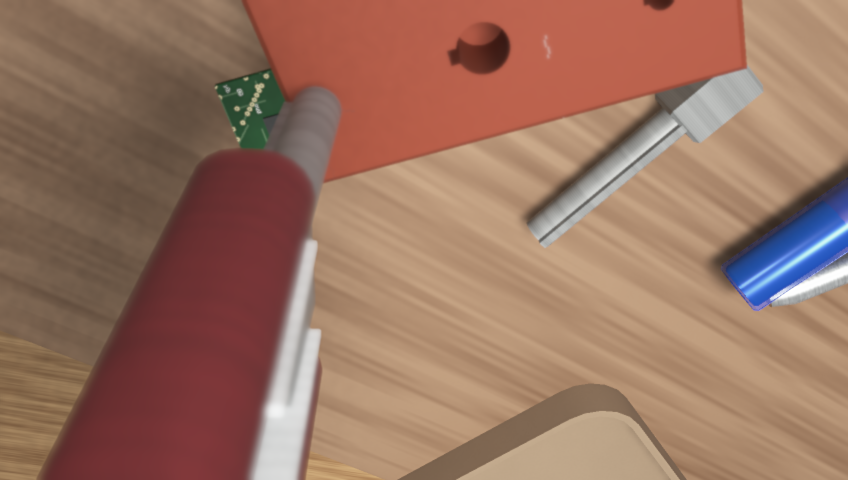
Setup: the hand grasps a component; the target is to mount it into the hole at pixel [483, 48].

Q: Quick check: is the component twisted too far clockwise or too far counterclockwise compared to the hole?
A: clockwise
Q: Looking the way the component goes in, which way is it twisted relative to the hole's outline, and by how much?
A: Clockwise, 20°
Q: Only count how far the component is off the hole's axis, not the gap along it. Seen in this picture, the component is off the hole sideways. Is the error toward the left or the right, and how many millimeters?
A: Toward the left, 29.1 mm
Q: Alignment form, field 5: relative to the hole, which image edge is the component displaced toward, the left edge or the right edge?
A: Left edge
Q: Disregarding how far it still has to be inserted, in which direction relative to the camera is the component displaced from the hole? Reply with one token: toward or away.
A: away
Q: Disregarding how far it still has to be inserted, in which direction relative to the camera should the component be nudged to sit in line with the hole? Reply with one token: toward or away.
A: toward
